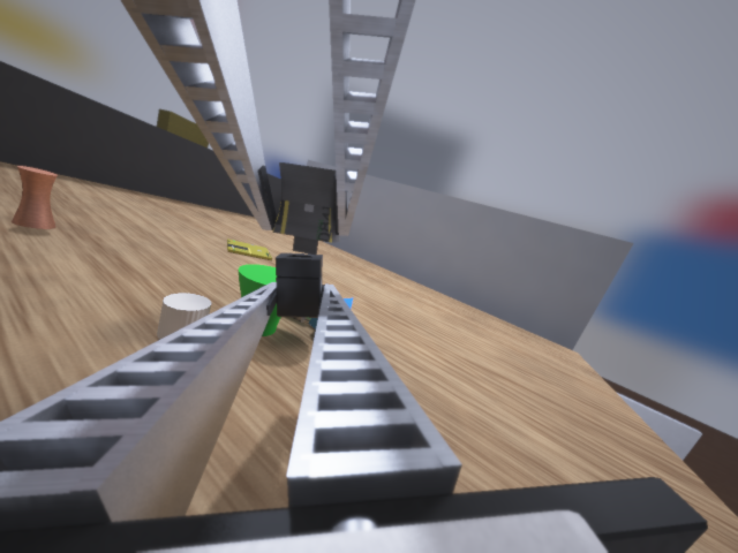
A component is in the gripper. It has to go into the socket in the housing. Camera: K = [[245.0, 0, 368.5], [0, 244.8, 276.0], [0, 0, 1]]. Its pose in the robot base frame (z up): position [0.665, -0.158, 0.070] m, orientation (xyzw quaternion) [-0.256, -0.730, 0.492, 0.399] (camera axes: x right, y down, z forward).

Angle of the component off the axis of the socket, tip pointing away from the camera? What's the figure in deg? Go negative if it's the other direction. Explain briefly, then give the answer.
If it were straight, the component would be seen about 80° from end-on
It's seen about 83° from end-on
Its tail end leans 83 - 80 = 3° farther from the camera, so its tip points closer to the camera
Answer: -3
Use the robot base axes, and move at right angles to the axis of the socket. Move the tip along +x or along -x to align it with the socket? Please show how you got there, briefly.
Move right ≈ -2.1 mm, along [-0.75, 0.61, 0.27]
Move farther from the camera ≈ 4.0 mm, along [-0.64, -0.77, -0.02]
x: -2.1 × -0.75 + 4.0 × -0.64 = -1.0 mm
Answer: -x
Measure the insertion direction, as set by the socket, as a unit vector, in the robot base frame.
[-0.19, 0.18, -0.96]
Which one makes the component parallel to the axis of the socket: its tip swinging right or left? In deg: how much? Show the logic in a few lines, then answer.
Tip at (306,252)
20 mm back along its center line: (312,198)
If it were straight, that would be at (306,197)
The difference has a component of 6.3 px right
At about 2.87 px/mm, that's 6.3 / 2.87 = 2.2 mm
Its tail end leans asin(2.2 / 20) = 6° that way, so its tip points left
Answer: 6° right
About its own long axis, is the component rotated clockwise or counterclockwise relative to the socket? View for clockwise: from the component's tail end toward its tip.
clockwise
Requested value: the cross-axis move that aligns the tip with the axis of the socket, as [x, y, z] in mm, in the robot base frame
[-1.0, -4.4, -0.6]
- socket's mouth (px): (300,256)
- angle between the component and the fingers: 33°
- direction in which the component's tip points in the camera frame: [-0.16, 0.97, 0.18]
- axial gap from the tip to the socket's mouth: 2.1 mm
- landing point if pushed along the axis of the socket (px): (306,258)
